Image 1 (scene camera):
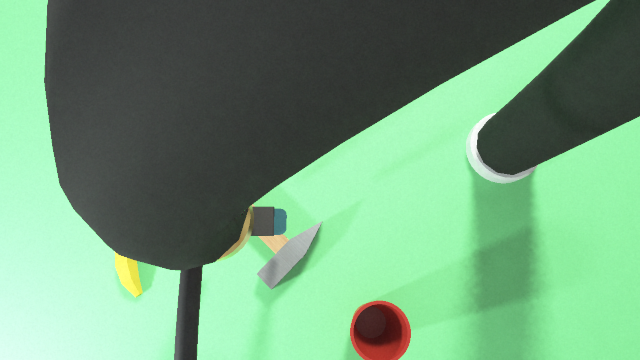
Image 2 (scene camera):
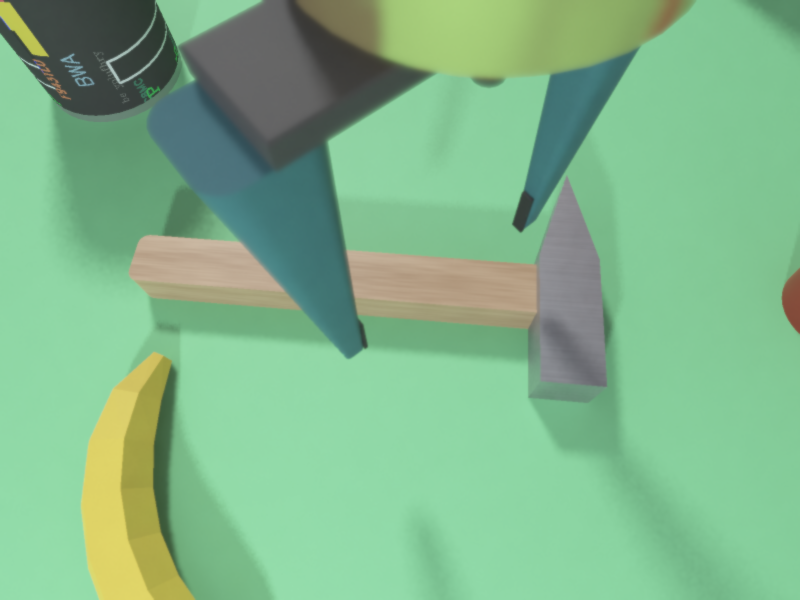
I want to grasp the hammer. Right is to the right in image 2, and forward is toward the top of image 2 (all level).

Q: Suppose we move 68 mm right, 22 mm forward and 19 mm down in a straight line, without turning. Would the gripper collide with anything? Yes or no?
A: No
